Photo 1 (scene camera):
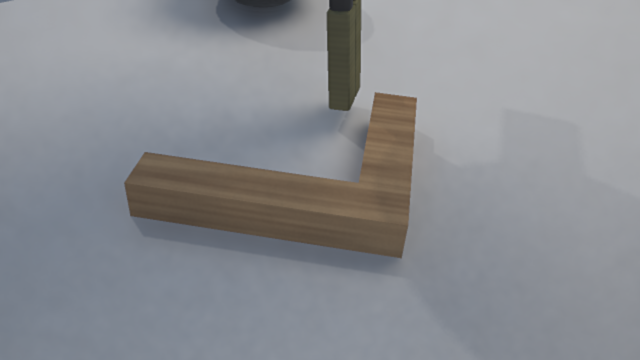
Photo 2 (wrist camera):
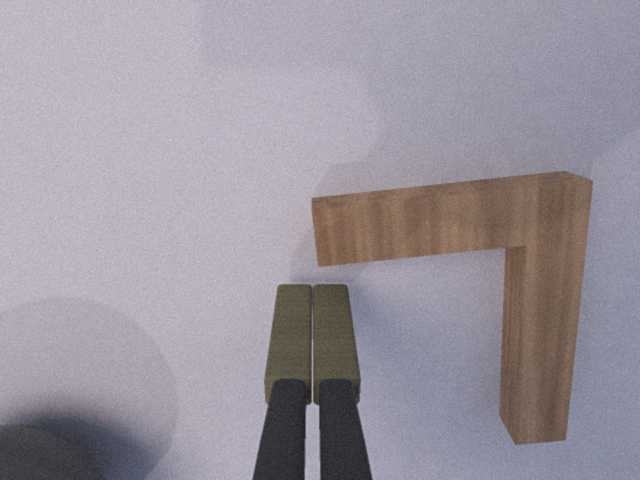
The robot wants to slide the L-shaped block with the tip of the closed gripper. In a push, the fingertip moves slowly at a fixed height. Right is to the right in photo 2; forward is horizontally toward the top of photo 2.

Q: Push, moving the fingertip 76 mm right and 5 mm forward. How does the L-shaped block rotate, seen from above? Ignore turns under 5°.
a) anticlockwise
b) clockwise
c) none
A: c

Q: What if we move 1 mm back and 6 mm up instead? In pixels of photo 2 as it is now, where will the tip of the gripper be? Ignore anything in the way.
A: [312, 310]

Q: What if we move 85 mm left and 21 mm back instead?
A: [27, 362]
